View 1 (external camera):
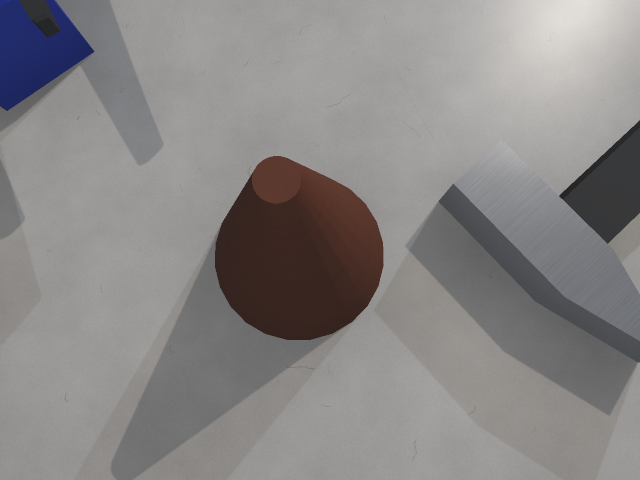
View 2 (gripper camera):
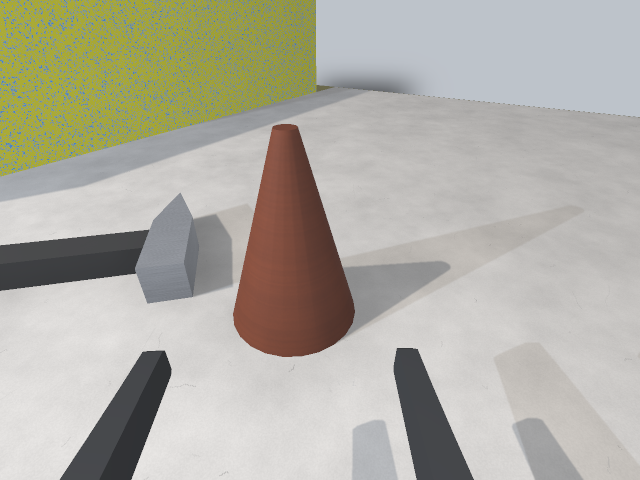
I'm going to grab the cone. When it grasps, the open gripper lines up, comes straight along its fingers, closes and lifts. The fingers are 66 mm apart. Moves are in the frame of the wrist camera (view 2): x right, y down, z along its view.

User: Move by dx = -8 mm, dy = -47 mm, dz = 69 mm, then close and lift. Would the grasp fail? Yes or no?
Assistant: Yes

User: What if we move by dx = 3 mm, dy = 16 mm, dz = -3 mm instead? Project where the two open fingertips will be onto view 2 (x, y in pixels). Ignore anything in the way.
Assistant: (175, 421) and (407, 418)

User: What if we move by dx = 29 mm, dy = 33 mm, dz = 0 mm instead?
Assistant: (269, 472) and (495, 469)

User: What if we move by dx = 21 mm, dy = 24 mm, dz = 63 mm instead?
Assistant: (272, 364) and (410, 362)

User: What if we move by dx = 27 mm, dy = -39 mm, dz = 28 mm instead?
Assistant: (275, 228) and (451, 227)

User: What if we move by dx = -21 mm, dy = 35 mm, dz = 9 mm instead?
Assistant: (116, 461) and (324, 458)

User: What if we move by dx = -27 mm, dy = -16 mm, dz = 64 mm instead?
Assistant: (171, 280) and (309, 279)

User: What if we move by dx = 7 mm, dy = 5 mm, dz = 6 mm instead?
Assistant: (198, 370) and (412, 368)
